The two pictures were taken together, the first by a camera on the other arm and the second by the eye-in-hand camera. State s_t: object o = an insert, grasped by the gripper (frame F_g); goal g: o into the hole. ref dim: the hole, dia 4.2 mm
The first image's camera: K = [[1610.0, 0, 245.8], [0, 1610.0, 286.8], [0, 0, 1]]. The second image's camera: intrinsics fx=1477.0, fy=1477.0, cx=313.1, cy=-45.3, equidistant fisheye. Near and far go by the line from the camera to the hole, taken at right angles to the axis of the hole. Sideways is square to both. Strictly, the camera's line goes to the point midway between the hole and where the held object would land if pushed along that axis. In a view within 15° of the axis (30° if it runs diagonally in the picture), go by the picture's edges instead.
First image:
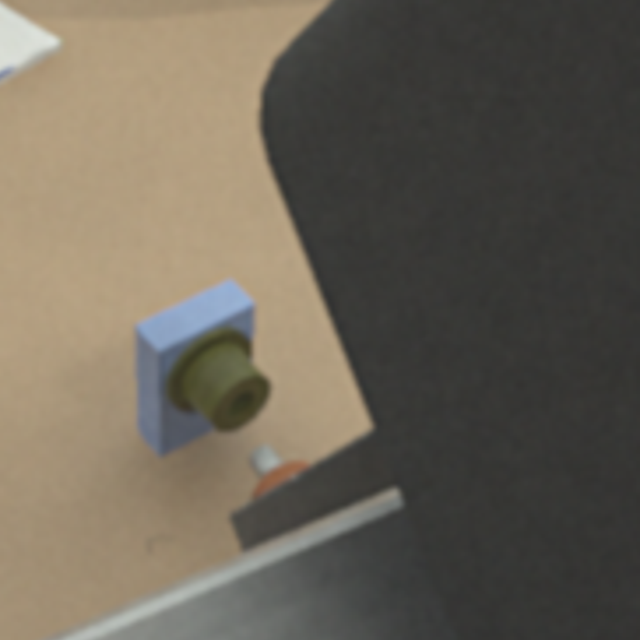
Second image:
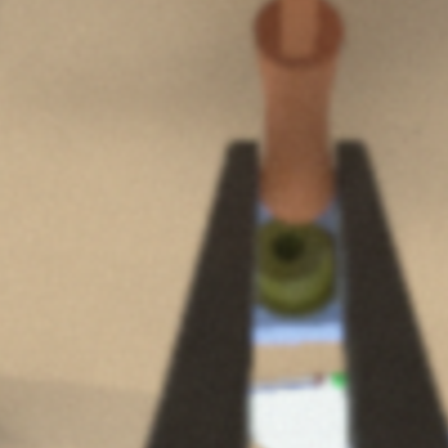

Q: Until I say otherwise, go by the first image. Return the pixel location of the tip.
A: [260, 454]

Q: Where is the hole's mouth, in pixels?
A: [242, 404]

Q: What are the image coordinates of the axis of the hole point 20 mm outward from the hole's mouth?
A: [336, 504]

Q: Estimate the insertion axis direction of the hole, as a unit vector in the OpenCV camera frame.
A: [-0.59, -0.58, 0.57]

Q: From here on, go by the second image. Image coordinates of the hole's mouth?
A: [288, 247]

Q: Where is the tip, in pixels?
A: [296, 208]

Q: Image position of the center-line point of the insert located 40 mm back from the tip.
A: [298, 32]

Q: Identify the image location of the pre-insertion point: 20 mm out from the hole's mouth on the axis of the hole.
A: [264, 178]

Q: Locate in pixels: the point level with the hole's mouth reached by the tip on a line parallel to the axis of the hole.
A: [303, 230]

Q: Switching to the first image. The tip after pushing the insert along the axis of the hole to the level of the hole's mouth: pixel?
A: [229, 421]

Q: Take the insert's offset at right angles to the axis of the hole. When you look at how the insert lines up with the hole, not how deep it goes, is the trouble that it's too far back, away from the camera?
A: Yes

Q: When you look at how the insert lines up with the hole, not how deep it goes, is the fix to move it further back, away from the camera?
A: No

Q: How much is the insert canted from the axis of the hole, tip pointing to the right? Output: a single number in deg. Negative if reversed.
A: +7

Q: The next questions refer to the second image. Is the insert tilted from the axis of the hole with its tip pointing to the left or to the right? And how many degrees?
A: left, 7 degrees

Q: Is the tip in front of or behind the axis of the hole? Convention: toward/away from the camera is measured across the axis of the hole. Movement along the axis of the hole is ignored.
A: behind

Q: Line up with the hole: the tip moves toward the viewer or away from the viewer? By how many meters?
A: toward, 0.0016 m

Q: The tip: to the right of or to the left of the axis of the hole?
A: right

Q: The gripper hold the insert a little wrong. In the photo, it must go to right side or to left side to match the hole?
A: Left side
